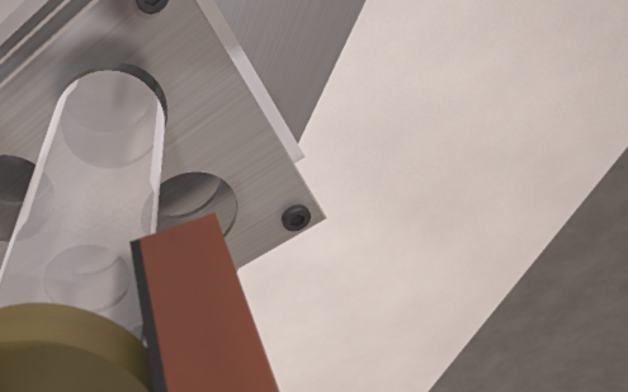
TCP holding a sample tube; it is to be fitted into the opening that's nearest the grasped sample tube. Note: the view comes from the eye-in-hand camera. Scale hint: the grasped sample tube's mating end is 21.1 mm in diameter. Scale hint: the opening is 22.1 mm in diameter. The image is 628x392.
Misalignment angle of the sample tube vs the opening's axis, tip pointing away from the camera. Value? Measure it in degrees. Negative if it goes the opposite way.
-3

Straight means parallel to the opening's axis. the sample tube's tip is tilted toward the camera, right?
yes
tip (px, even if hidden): (108, 123)
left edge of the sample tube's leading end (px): (60, 129)
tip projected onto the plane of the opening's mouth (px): (106, 104)

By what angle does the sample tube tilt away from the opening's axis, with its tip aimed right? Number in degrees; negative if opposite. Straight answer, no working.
10

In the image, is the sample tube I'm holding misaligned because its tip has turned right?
Yes
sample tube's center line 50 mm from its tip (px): (71, 302)

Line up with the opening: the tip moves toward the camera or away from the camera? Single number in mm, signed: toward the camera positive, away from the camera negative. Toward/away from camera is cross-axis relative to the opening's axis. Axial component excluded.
-3.2

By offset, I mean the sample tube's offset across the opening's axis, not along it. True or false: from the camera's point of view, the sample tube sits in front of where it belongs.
True
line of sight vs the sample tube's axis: 28°
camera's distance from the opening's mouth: 13.3 cm
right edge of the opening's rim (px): (167, 107)
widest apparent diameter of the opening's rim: 110 px
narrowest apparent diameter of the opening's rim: 103 px
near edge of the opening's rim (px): (105, 63)
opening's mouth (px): (113, 118)
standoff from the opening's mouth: 9.2 mm
